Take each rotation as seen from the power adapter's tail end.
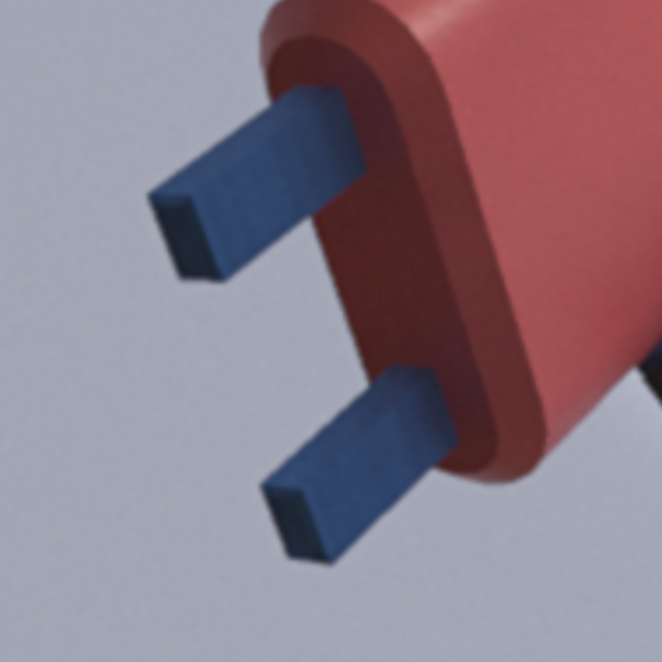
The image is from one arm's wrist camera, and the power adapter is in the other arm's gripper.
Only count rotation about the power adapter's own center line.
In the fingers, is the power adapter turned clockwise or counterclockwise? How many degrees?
Counterclockwise, 26 deg

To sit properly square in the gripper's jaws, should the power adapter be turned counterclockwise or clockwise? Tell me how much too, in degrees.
Clockwise, 26 deg
